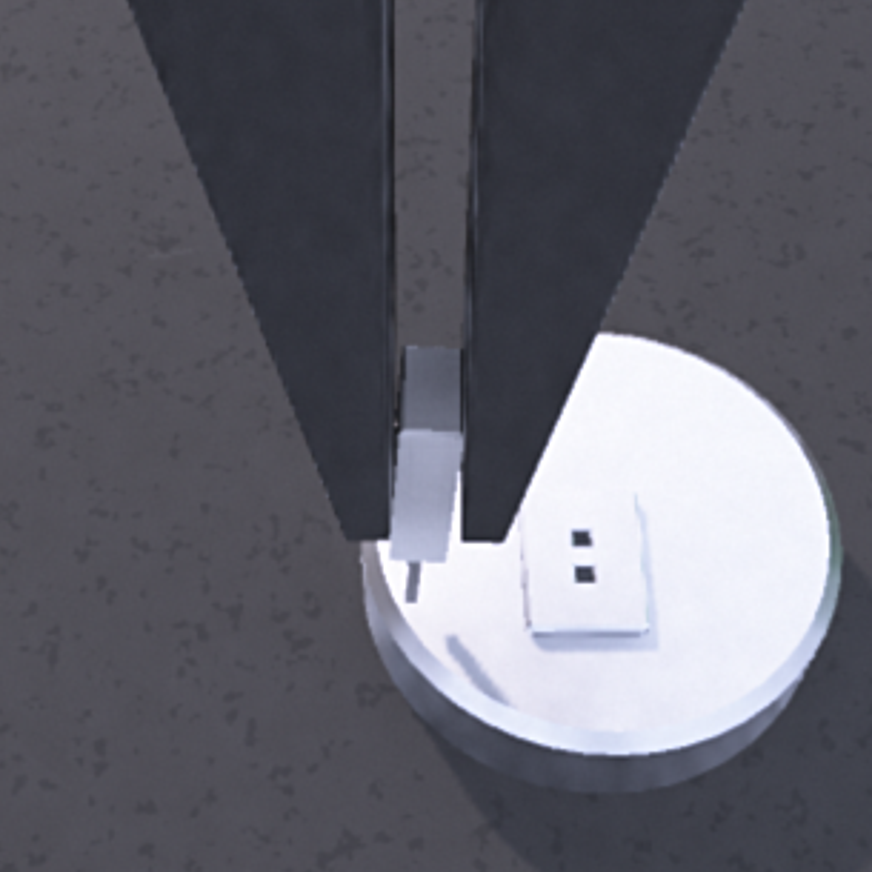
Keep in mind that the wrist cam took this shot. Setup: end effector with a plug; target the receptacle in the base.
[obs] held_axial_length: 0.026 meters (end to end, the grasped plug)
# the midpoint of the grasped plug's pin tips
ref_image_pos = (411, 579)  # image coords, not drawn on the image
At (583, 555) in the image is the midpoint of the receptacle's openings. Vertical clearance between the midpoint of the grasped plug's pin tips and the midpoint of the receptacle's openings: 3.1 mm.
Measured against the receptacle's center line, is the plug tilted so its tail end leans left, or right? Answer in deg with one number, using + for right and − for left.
3
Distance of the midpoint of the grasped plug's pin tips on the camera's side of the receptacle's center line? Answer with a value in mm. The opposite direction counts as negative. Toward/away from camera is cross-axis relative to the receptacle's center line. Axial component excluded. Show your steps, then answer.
Tip at (411, 579), receptacle at (583, 555)
Gap along the axis ≈ 3.1 mm
Pushed straight in, it lands at (411, 595)
Its miss has a component of 59.1 px toward the camera
Scale that way ≈ 10.3 px/mm
Offset = 59.1 / 10.3 = 5.7 mm
Answer: 5.7
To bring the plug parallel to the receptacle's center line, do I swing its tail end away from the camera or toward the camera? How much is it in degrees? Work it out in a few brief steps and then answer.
If it were straight, the plug would be seen about 27° from end-on
It's seen about 31° from end-on
Its tail end leans 31 - 27 = 4° away from the camera, so its tip points toward the camera
Answer: Toward, 4°
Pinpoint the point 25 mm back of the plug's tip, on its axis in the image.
(431, 398)
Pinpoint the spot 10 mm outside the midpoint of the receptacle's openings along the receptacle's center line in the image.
(595, 497)
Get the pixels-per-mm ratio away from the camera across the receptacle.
10.1
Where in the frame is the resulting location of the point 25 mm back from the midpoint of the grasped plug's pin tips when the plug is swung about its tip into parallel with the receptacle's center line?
(411, 416)
